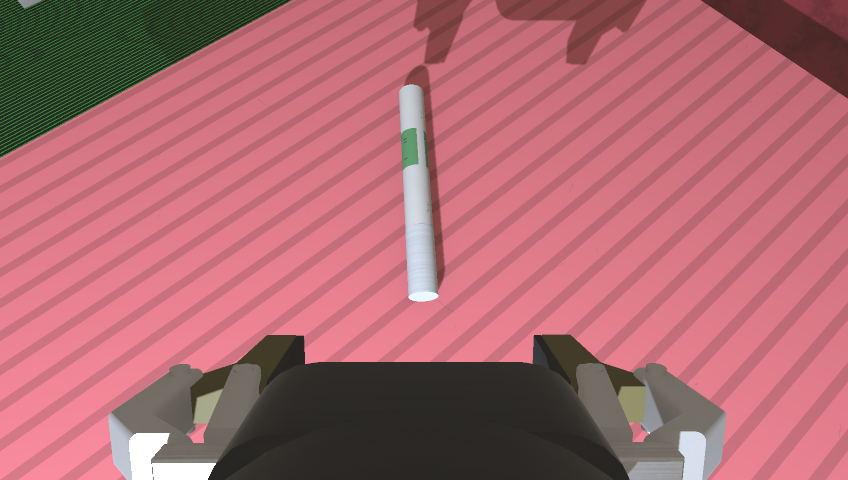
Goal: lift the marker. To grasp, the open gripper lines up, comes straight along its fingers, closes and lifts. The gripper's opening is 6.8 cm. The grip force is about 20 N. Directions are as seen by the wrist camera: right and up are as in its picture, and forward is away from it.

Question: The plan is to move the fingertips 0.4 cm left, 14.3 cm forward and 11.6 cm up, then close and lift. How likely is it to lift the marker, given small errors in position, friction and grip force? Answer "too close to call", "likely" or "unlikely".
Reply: unlikely
